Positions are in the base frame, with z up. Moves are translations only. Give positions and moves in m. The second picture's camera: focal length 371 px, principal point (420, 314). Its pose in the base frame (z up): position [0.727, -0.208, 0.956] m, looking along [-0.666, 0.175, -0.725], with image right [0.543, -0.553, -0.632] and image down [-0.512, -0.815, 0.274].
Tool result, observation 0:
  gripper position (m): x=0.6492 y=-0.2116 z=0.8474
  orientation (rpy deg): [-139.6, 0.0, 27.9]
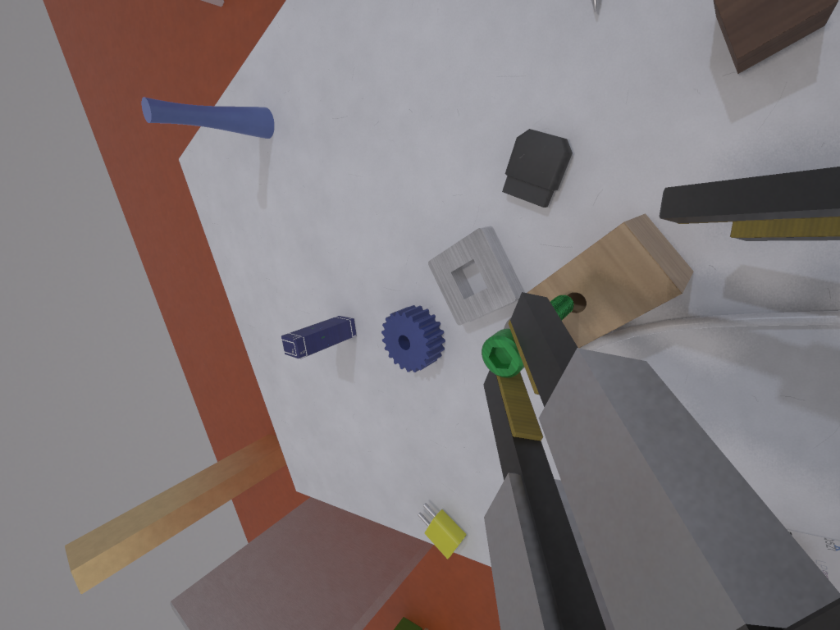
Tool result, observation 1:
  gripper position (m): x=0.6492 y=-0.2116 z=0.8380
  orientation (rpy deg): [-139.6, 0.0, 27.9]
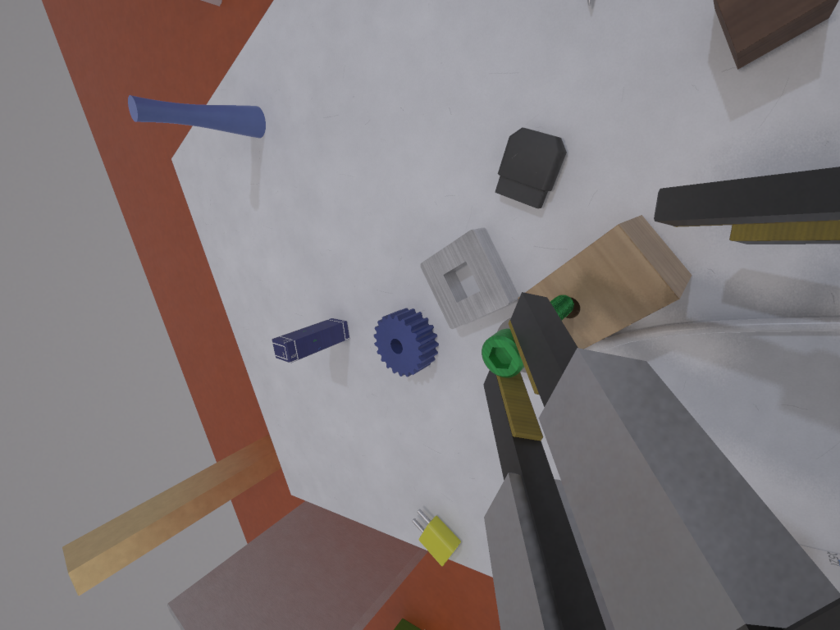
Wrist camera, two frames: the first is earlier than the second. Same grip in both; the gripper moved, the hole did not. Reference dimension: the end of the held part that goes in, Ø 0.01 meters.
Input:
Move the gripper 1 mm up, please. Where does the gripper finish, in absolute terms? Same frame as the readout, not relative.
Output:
x=0.6492 y=-0.2116 z=0.8390
